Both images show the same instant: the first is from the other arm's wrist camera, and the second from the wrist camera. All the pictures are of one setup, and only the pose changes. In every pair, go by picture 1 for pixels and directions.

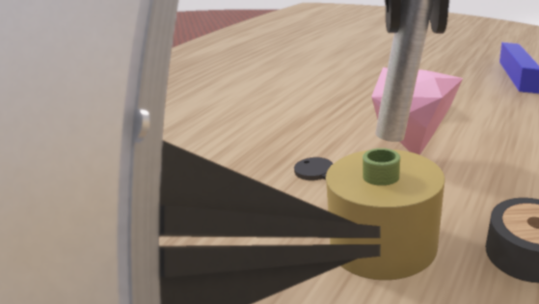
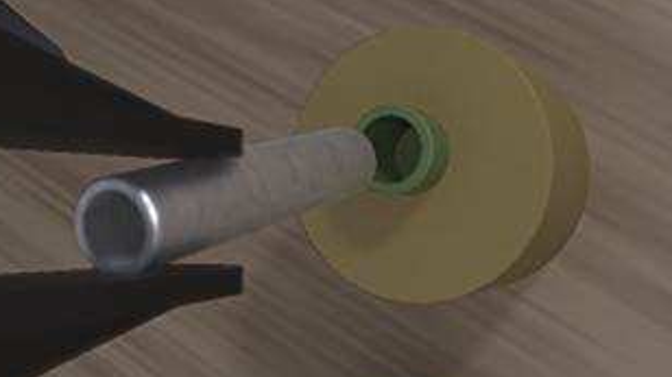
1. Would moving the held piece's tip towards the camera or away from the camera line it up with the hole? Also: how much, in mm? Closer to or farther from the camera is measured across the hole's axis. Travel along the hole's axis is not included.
3.7 mm away

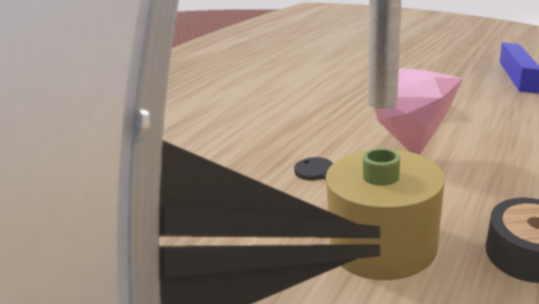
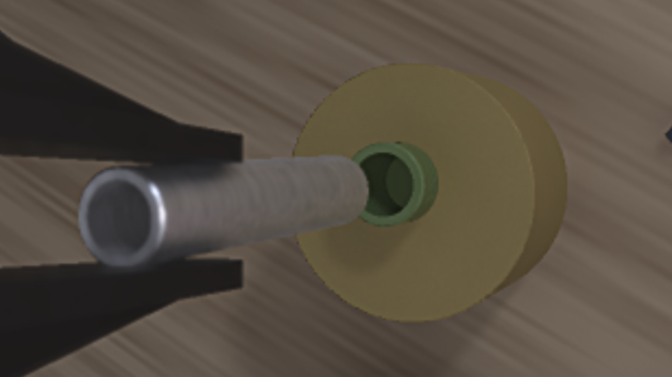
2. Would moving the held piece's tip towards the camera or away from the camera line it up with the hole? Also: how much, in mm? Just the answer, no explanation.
0.1 mm away
